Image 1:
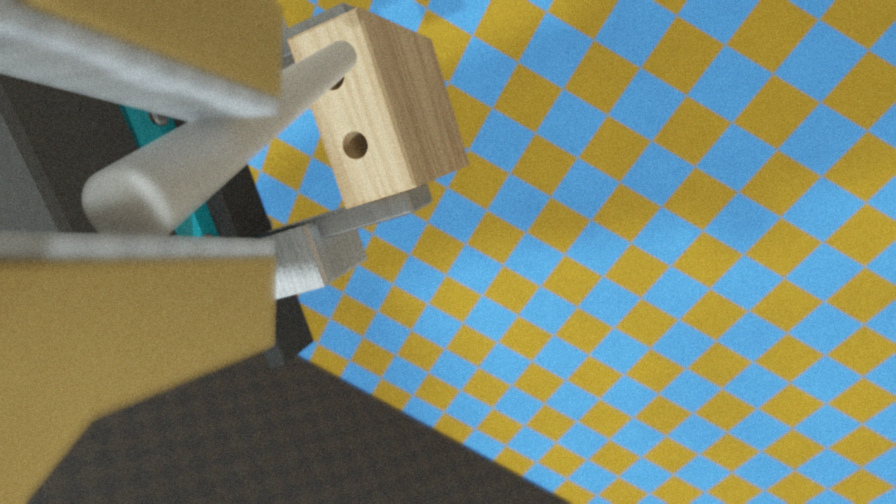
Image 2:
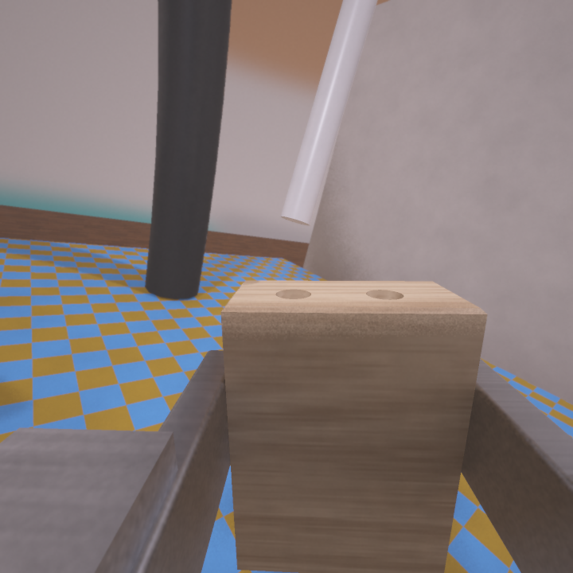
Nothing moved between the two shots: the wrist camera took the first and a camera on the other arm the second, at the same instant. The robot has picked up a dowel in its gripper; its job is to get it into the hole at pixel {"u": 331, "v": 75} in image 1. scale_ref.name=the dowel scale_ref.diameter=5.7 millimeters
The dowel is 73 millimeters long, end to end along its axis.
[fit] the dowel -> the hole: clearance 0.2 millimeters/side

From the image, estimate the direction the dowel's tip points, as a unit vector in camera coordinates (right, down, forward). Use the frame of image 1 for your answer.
[0.03, -0.46, 0.89]

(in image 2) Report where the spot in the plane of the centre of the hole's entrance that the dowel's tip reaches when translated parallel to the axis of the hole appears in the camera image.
[295, 282]

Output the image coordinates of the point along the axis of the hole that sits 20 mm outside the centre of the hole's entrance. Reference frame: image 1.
[279, 68]

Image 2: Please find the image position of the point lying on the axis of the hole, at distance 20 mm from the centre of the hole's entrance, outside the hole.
[293, 167]

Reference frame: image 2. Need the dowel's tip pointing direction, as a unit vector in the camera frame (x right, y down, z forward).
[-0.28, 0.95, 0.11]

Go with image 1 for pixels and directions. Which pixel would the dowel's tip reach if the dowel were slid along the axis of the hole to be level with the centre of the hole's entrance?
[366, 62]

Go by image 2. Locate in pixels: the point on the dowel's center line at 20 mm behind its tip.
[327, 111]

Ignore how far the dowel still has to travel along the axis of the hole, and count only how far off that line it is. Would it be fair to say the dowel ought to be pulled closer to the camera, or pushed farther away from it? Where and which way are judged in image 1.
pushed

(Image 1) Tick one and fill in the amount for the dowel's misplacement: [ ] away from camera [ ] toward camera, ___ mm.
Toward camera, 7.5 mm

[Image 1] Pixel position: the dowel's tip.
[341, 56]

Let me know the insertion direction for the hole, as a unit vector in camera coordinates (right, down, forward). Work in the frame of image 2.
[0.01, 0.97, 0.25]

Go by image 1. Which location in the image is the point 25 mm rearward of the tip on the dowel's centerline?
[307, 80]

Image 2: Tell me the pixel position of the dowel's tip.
[295, 221]

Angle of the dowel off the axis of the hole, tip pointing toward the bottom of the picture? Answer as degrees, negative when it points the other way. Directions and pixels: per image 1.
-10

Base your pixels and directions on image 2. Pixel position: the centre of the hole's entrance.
[293, 294]

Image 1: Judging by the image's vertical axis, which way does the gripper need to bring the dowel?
Down

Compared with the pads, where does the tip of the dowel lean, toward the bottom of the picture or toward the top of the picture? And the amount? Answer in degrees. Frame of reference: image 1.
26° up

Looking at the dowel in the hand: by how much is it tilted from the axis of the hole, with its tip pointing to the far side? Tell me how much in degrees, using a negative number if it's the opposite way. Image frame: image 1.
16

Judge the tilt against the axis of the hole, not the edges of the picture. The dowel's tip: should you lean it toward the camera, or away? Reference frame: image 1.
toward
